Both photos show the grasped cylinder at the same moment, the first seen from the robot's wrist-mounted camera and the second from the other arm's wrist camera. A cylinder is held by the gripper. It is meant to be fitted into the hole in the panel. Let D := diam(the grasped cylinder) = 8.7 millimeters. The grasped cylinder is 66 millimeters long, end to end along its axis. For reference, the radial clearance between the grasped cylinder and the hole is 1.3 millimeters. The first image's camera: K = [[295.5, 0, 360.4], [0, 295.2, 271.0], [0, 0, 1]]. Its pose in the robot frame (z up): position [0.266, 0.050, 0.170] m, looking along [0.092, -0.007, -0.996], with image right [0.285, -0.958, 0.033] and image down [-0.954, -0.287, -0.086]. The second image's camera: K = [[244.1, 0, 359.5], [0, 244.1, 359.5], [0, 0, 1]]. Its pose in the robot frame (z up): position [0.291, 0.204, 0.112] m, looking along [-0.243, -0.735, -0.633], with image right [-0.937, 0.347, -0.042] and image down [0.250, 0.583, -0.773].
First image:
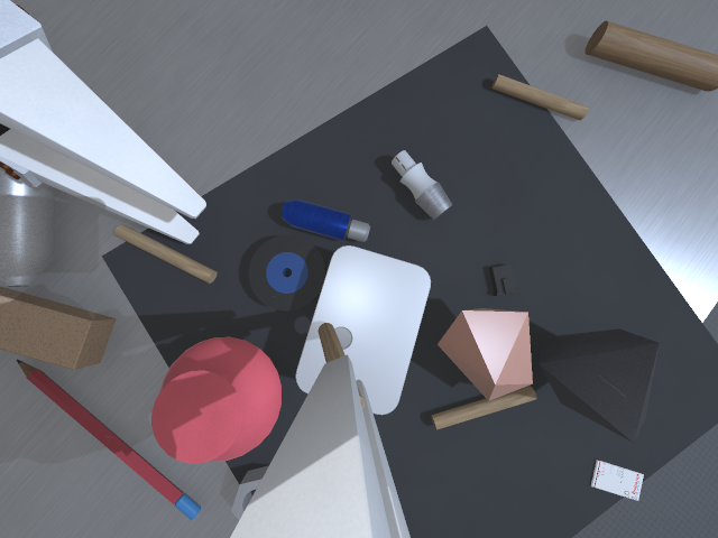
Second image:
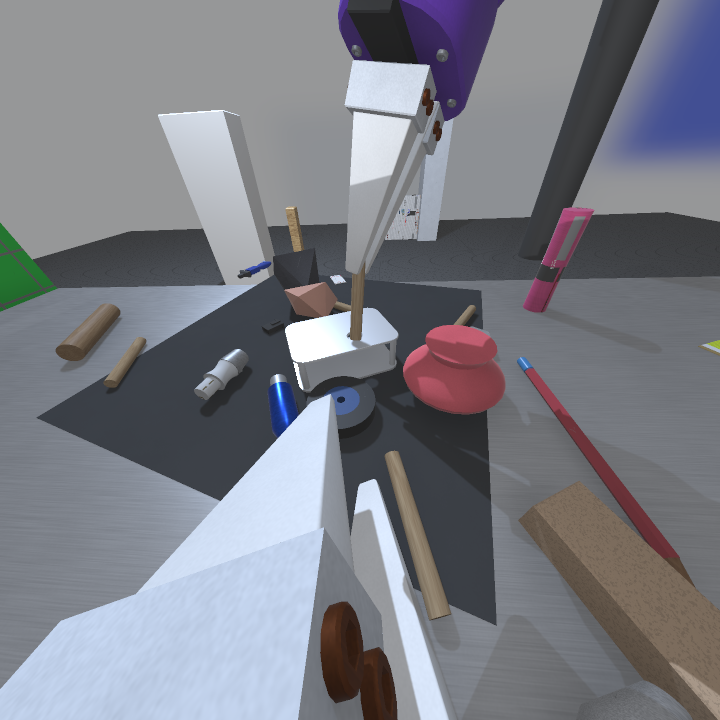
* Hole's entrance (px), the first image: [341, 338]
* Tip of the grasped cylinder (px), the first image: [326, 330]
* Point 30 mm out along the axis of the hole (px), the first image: [338, 347]
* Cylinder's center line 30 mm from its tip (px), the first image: [334, 355]
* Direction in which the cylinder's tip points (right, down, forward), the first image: [-0.24, -0.19, 0.95]
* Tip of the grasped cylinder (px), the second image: [355, 339]
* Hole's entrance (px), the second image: [354, 335]
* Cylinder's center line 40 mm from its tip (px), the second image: [358, 283]
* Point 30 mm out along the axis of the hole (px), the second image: [352, 300]
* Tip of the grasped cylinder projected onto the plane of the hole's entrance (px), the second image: [355, 341]
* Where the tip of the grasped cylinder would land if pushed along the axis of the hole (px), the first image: [326, 329]
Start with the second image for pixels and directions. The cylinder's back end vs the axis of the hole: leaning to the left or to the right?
Right
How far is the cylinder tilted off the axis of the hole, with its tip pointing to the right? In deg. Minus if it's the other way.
-6
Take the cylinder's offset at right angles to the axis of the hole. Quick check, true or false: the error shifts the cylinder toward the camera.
True
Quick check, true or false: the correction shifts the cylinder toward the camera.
False
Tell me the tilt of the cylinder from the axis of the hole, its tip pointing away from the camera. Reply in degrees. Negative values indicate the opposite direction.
-19
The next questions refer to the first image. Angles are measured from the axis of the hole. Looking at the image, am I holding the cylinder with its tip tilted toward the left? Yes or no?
Yes
